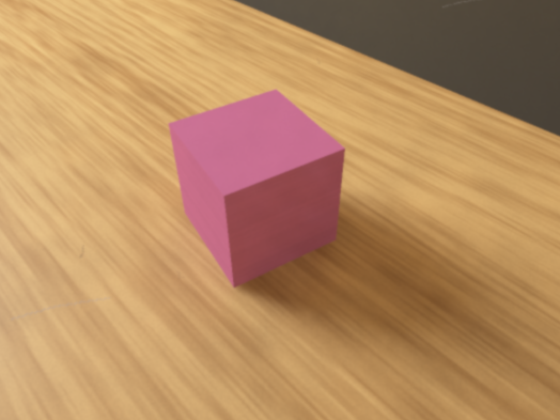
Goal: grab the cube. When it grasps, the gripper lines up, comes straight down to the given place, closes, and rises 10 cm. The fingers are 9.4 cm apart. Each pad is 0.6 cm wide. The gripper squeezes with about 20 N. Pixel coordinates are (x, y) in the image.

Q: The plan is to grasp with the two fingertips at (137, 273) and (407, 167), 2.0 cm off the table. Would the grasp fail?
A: No.
